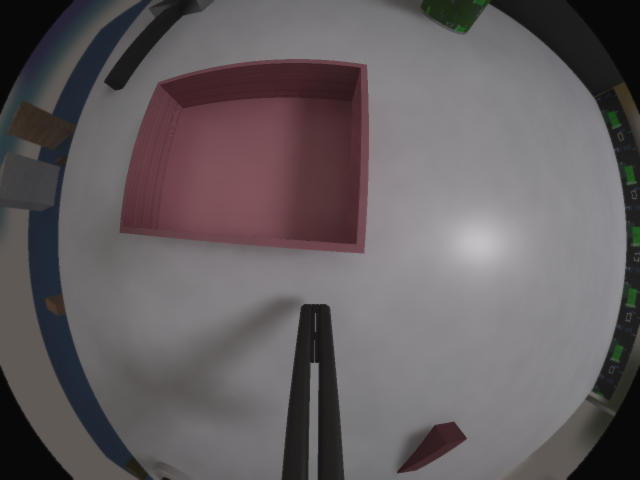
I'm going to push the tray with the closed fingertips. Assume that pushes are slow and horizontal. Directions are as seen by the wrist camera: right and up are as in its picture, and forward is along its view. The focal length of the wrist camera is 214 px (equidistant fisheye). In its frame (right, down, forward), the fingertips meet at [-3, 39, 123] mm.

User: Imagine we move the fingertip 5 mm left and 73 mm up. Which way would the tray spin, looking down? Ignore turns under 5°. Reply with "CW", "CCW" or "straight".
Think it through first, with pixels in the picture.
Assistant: The push goes from [315, 305] to [307, 182].
In the picture, it goes mostly up.
The center of mass is at [240, 153].
The push's line passes right of the center of mass.
Pushing up, right of the center of mass, turns it counterclockwise.
Answer: CCW
